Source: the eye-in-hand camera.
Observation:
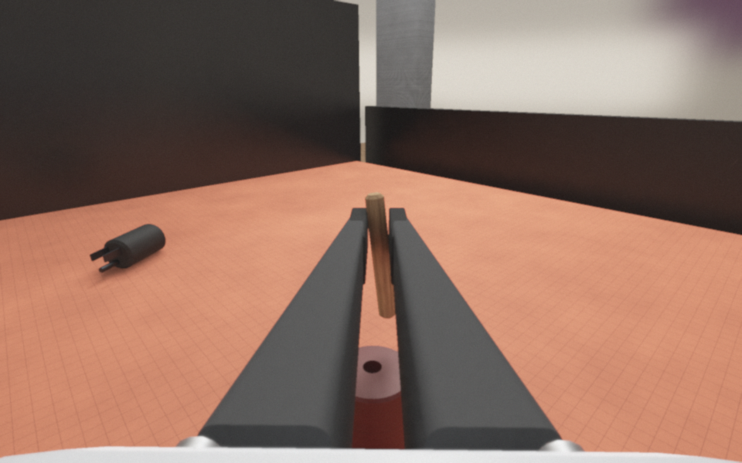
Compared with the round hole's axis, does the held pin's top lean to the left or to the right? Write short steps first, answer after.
Tip at [387, 315]
50 mm back along its center line: [375, 207]
If it were straight, that would be at [389, 208]
The difference has a component of 13.4 px to the left
At about 2.49 px/mm, that's 13.4 / 2.49 = 5.4 mm
Its top leans asin(5.4 / 50) = 6° that way, so its tip points to the right
Final answer: Left
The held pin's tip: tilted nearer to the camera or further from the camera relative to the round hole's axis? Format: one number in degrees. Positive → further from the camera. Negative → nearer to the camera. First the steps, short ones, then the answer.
If it were straight, the held pin would be seen about 57° from end-on
It's seen about 59° from end-on
Its top leans 59 - 57 = 2° further from the camera, so its tip points nearer to the camera
Final answer: -2
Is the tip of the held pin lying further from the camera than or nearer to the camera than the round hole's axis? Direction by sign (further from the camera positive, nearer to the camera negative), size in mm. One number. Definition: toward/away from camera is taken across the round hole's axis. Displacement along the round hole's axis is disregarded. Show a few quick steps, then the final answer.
Tip at [387, 315], round hole at [372, 366]
Gap along the axis ≈ 16.8 mm
Pushed straight in, it lands at [387, 347]
Its miss has a component of 19.6 px further from the camera
Scale that way ≈ 1.47 px/mm
Offset = 19.6 / 1.47 = 13.3 mm
Final answer: 13.3
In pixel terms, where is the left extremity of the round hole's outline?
[362, 366]
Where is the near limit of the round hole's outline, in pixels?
[372, 373]
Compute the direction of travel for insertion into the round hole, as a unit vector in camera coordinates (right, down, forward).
[0.01, 0.94, 0.35]
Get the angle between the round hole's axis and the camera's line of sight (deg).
50
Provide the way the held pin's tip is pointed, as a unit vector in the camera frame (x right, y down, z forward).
[0.11, 0.94, 0.31]
